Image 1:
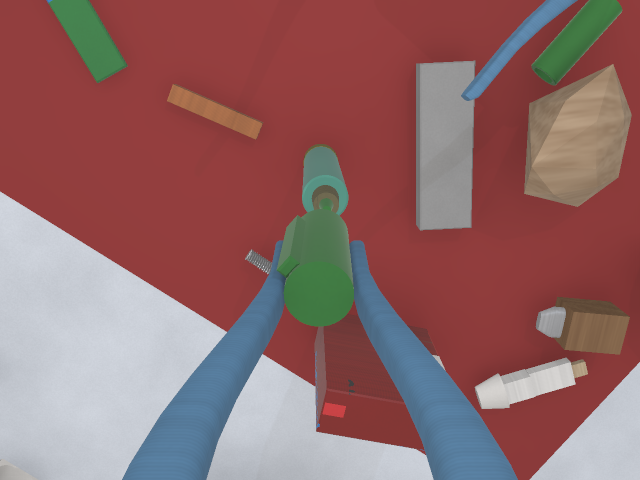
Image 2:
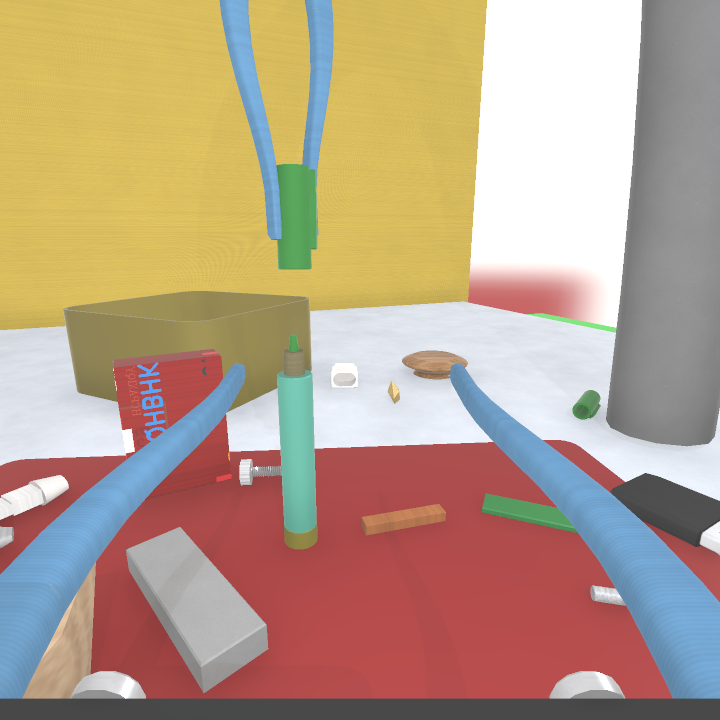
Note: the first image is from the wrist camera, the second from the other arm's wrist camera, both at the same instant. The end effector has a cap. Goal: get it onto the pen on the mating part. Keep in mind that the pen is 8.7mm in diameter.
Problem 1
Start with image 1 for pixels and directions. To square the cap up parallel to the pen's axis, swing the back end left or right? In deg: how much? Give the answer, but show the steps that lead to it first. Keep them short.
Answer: Leading end at (321, 234)
30 mm back along its center line: (319, 279)
If it were straight, that would be at (324, 274)
The difference has a component of 4.7 px left
At about 4.95 px/mm, that's 4.7 / 4.95 = 0.9 mm
Its back end leans asin(0.9 / 30) = 2° that way, so its leading end points right
Answer: right, 2 deg

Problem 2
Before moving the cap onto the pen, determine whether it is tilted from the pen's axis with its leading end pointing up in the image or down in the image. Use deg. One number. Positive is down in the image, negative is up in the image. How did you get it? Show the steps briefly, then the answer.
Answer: Leading end at (321, 234)
30 mm back along its center line: (319, 279)
If it were straight, that would be at (324, 274)
The difference has a component of 4.7 px down in the image
At about 4.67 px/mm, that's 4.7 / 4.67 = 1.0 mm
Its back end leans asin(1.0 / 30) = 2° that way, so its leading end points up in the image
Answer: -2
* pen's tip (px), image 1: (326, 210)
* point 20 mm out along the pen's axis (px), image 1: (328, 227)
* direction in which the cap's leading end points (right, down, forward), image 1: [0.01, -0.31, 0.95]
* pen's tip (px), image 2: (293, 335)
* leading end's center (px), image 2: (295, 269)
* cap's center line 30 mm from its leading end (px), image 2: (292, 189)
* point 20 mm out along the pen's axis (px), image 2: (291, 285)
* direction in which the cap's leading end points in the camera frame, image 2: [0.00, 0.98, 0.22]
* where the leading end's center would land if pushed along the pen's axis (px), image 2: (297, 334)
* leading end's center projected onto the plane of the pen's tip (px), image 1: (319, 210)
